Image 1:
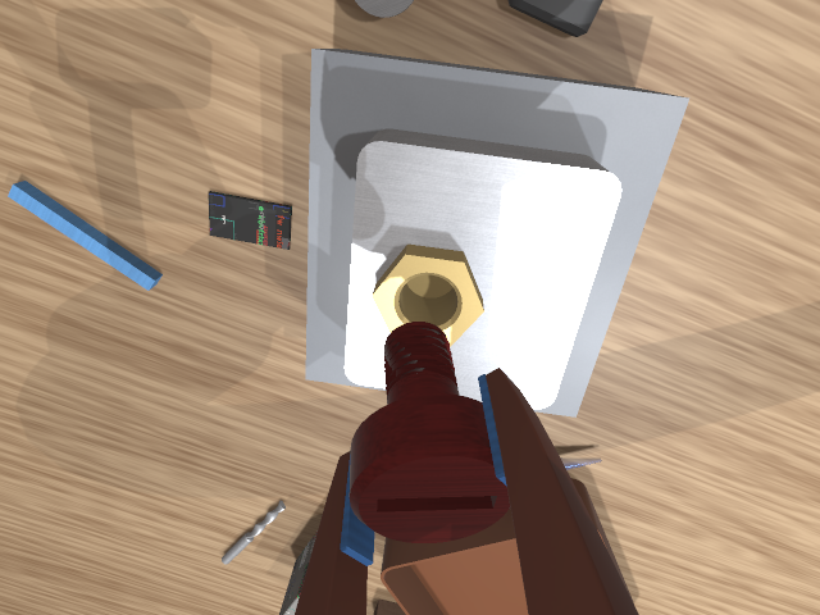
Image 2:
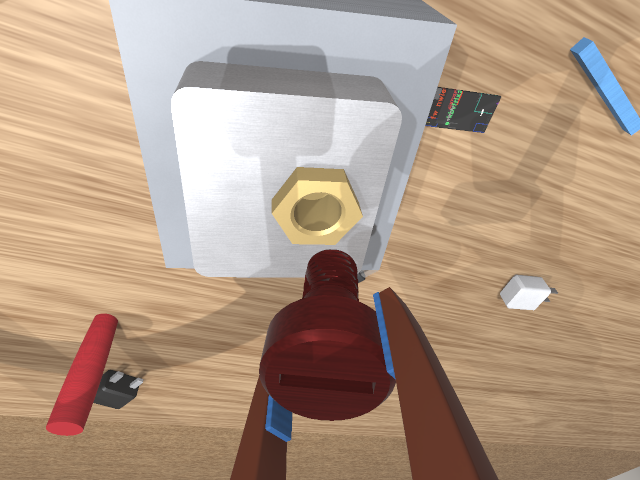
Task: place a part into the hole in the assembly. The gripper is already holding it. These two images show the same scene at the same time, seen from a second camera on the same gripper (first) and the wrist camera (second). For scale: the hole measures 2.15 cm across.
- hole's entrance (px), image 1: (427, 303)
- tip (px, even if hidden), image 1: (416, 345)
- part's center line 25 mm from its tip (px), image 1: (424, 408)
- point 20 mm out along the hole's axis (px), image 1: (425, 332)
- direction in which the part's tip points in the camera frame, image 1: [-0.08, -0.60, 0.79]
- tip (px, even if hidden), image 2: (331, 268)
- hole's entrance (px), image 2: (318, 215)
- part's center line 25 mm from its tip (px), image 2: (329, 314)
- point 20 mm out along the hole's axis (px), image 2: (322, 245)
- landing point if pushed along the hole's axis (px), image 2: (323, 218)
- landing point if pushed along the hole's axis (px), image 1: (421, 298)

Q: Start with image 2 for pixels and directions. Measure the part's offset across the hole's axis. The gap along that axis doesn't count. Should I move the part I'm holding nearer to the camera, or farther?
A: I should move it nearer.

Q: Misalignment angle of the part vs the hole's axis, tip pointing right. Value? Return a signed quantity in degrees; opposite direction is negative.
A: 7

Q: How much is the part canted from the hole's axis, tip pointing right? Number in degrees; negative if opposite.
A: 7

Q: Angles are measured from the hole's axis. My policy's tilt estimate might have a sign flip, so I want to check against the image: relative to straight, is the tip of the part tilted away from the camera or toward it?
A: The tip is tilted away from the camera.

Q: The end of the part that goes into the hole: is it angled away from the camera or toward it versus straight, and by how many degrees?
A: Away from the camera, 11°

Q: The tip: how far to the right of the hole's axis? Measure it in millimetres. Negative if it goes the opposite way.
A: 2.0

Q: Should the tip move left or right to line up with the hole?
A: left
